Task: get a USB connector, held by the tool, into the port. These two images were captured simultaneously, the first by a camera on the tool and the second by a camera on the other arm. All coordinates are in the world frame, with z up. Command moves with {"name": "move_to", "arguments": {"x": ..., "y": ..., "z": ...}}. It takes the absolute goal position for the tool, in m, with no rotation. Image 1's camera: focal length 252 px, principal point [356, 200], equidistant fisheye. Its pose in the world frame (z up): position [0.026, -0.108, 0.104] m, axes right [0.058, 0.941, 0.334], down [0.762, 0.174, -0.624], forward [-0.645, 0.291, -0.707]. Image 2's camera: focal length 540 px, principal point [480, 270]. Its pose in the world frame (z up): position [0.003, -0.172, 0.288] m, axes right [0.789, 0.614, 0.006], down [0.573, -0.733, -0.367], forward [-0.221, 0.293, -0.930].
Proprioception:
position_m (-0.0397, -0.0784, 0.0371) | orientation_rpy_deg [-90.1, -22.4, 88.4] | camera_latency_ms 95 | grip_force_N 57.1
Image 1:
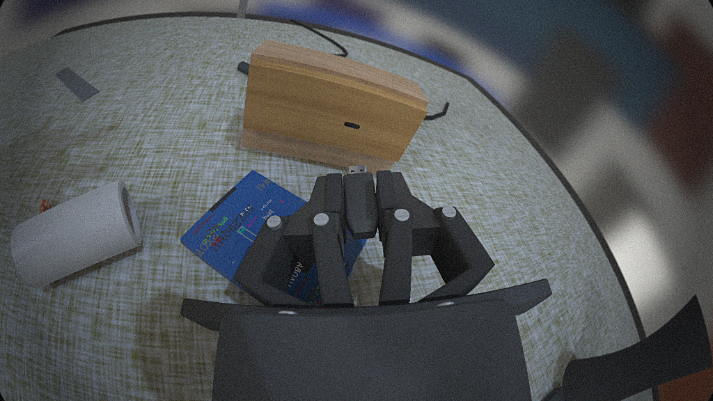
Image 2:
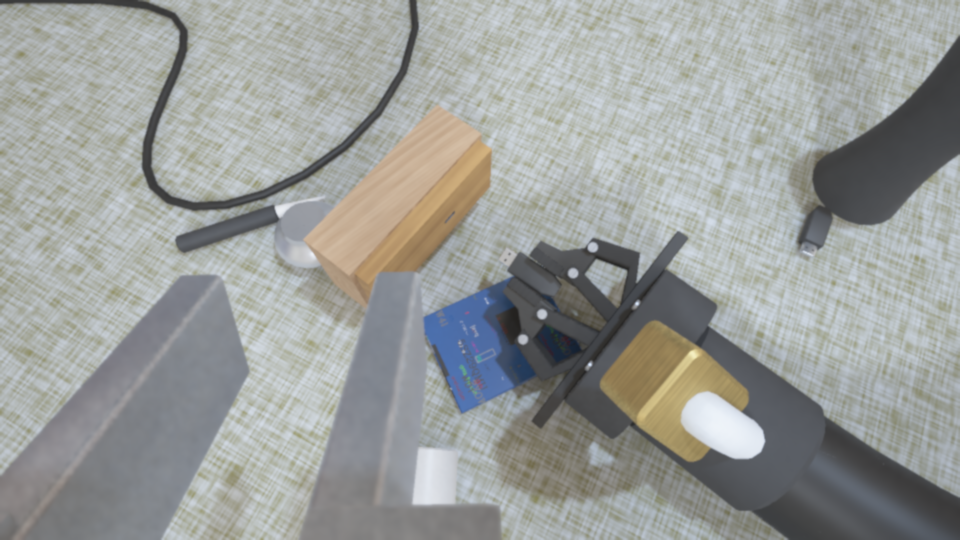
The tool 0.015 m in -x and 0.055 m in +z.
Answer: {"name": "move_to", "arguments": {"x": -0.0547, "y": -0.0784, "z": 0.0921}}
